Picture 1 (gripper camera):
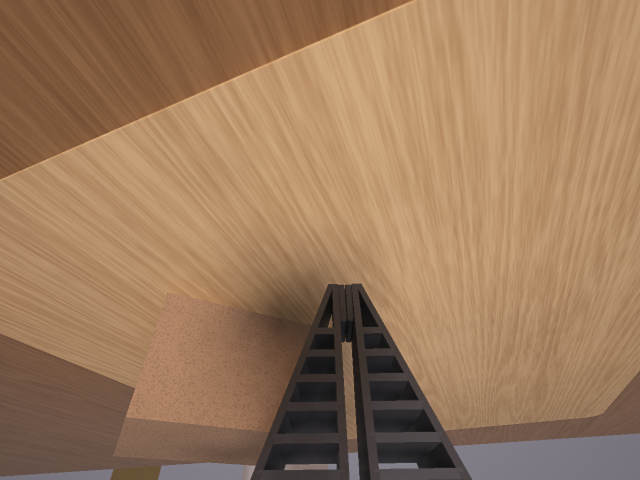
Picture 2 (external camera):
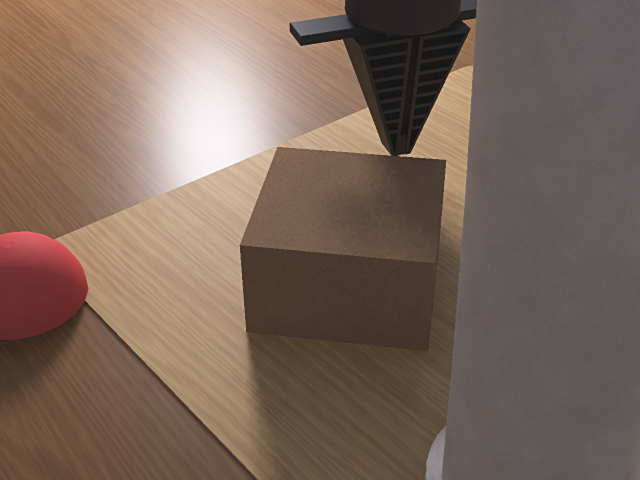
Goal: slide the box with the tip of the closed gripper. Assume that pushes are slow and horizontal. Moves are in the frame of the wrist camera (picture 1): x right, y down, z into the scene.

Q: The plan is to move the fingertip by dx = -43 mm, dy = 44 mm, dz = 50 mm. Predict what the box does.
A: It slides along with almost no turn.

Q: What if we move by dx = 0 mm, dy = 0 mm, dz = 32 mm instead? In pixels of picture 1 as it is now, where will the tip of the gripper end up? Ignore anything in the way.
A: (339, 285)

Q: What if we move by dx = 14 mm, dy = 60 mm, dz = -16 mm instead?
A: (388, 478)

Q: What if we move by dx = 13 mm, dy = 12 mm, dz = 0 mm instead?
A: (377, 327)

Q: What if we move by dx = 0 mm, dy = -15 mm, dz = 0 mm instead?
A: (344, 258)
